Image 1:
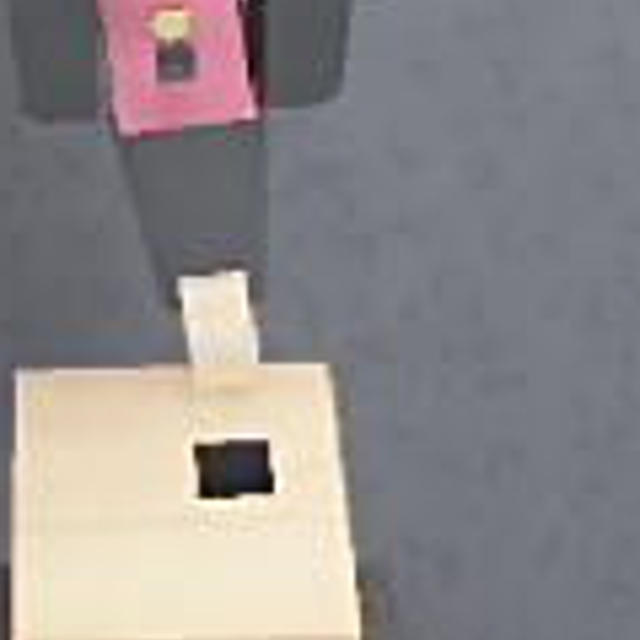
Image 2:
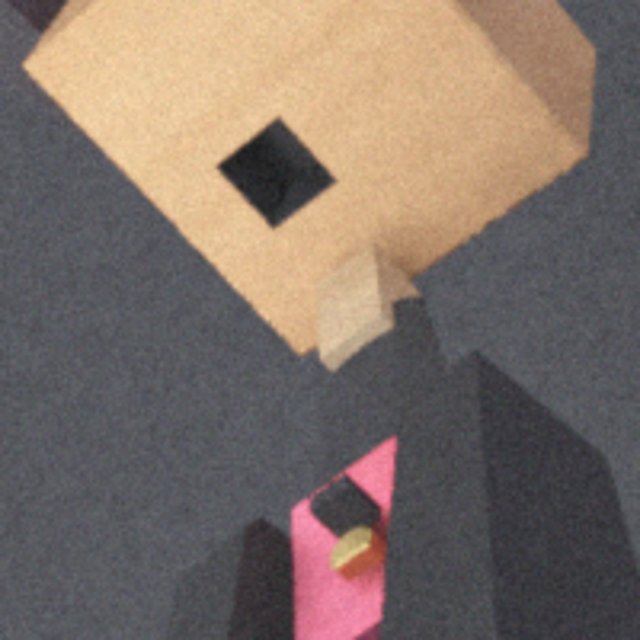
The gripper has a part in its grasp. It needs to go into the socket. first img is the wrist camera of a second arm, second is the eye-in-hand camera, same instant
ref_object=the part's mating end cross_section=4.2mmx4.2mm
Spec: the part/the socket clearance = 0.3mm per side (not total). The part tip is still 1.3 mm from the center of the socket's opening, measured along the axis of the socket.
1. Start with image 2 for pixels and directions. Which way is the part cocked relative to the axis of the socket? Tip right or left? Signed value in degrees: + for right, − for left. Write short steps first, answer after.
Tip at [368, 287]
20 mm back along its center line: [385, 480]
If it were straight, that would be at [316, 481]
The difference has a component of 64.9 px right
At about 20.31 px/mm, that's 64.9 / 20.31 = 3.2 mm
Its tail end leans asin(3.2 / 20) = 9° that way, so its tip points left
=> -9
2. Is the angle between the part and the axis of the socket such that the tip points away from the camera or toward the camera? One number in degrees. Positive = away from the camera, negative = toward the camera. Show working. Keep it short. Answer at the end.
Tip at [368, 287]
20 mm back along its center line: [385, 480]
If it were straight, that would be at [316, 481]
The difference has a component of 18.7 px toward the camera
At about 16.66 px/mm, that's 18.7 / 16.66 = 1.1 mm
Its tail end leans asin(1.1 / 20) = 3° that way, so its tip points away from the camera
=> 3
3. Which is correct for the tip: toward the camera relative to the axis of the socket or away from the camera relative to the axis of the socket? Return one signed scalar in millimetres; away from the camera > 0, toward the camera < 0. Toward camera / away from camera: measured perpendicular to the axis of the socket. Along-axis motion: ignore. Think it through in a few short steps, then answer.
Image 2: tip at [368, 287], socket at [276, 174]
Image 1: tip at [227, 366], socket at [234, 468]
Let g be the gap along the axis, d the offset away from image 2's camera, and s the offset to the right in image 2
s ≈ 7.0 mm
In image 2 it looks 4.1 mm out along the axis: 0.46 g + 0.89 d - 0.06 s = 4.1
In image 1 it looks 6.9 mm out along the axis: 0.69 g + 0.43 d + 0.58 s = 6.9
Solving: g = 1.4 mm, d = 4.4 mm
=> 4.4
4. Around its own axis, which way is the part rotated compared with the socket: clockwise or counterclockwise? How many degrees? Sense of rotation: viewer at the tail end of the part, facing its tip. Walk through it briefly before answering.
Across its tip, its midline runs from [339, 308] to [396, 265]
Matched to the socket, that would run from [340, 309] to [395, 265]
So it's rolled about 1° clockwise
=> Clockwise, 1°
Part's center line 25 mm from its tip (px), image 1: [178, 52]
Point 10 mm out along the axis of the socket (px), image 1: [236, 358]
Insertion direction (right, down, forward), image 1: [0.00, 0.78, 0.63]
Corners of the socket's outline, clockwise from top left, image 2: [217, 167], [278, 119], [334, 181], [273, 226]
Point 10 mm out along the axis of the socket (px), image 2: [244, 255]
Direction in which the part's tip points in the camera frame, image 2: [-0.04, -0.54, 0.84]
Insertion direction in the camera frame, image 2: [0.13, -0.55, 0.83]
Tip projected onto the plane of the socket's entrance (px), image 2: [370, 276]
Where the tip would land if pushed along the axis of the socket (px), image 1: [226, 379]
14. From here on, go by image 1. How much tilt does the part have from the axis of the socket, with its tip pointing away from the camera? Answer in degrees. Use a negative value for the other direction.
-5
